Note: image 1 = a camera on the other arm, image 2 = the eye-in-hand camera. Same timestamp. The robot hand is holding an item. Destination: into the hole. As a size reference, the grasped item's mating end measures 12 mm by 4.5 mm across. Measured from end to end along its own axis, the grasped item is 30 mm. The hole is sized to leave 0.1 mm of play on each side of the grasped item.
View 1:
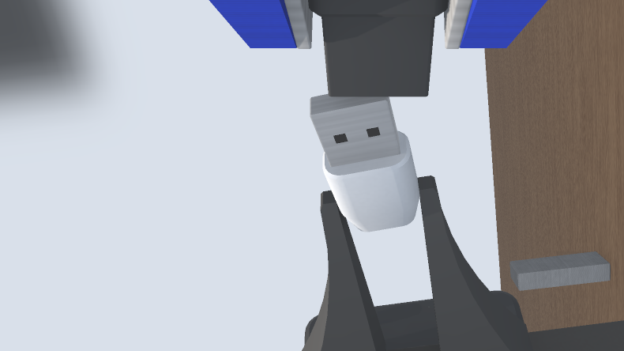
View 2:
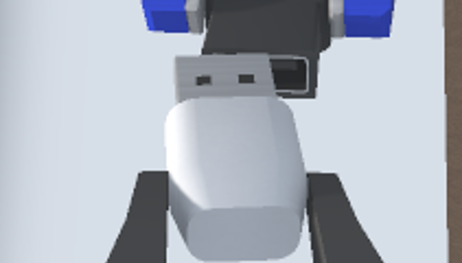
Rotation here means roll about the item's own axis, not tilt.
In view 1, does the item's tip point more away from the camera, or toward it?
Toward
